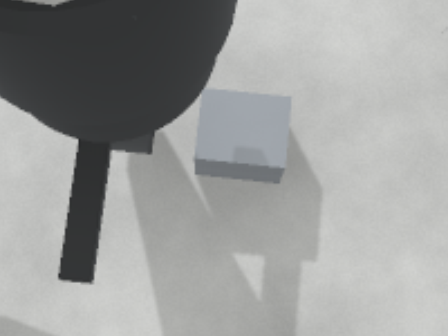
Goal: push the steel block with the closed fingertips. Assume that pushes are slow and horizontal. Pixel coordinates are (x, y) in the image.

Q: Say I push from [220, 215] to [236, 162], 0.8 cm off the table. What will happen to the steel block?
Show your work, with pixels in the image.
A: In the image, it goes mostly up.
The center of mass is at [241, 137].
The push's line passes through the center of mass.
Pushing up, through the center of mass, slides it with almost no turn.
Answer: It slides along with almost no turn.
